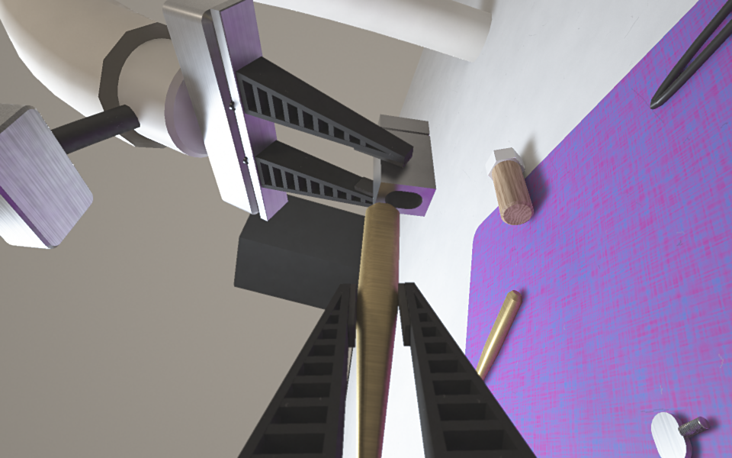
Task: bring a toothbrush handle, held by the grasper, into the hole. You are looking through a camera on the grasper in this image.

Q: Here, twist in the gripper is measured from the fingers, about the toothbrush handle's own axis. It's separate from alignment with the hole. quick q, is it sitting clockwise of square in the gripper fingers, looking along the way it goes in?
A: yes
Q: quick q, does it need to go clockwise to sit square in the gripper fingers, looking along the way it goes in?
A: no
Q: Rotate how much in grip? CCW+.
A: +10°
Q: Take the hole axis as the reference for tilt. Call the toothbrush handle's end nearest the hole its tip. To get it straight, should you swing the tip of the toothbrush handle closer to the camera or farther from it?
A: closer
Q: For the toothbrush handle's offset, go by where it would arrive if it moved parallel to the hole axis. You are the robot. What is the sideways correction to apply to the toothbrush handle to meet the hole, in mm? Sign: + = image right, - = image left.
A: +9.4 mm
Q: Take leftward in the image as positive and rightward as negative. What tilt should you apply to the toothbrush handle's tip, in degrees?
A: 3°
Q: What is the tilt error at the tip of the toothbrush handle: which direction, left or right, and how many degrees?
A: Right, 3°
